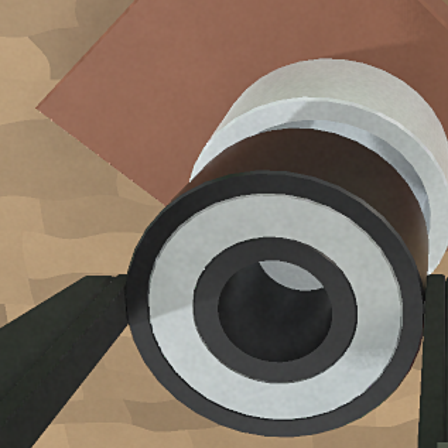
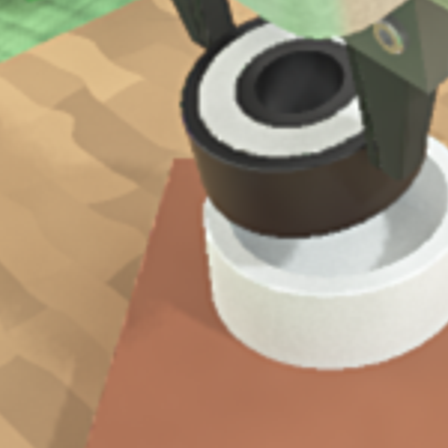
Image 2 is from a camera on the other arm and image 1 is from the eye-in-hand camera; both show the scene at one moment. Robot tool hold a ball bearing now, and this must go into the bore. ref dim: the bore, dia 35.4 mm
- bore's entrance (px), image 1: [320, 217]
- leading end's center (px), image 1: [303, 247]
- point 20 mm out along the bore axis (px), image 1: [295, 310]
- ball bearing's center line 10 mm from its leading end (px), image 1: [285, 288]
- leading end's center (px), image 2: [315, 149]
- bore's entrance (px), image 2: [339, 197]
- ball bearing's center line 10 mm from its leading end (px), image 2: [304, 104]
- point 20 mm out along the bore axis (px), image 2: [334, 99]
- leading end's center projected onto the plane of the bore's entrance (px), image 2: [319, 211]
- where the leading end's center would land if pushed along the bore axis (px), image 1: [318, 195]
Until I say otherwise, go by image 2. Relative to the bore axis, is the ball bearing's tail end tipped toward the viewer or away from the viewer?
toward
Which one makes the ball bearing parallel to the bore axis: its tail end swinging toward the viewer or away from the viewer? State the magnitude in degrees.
7° away
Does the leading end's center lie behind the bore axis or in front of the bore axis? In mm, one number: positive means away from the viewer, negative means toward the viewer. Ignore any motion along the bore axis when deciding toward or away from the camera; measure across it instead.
-3
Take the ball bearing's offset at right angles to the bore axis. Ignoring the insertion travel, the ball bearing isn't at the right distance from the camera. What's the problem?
It's too close to the camera.
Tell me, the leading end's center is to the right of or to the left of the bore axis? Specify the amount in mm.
3 mm left
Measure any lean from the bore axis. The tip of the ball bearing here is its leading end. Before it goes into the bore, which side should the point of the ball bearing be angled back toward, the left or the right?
It should be angled back toward the left.
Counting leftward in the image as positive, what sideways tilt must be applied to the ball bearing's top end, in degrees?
-7°
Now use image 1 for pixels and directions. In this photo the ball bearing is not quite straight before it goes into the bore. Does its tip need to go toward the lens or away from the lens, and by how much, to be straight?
Toward the lens, 9°
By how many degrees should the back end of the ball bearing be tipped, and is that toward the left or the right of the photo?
4°, toward the right.
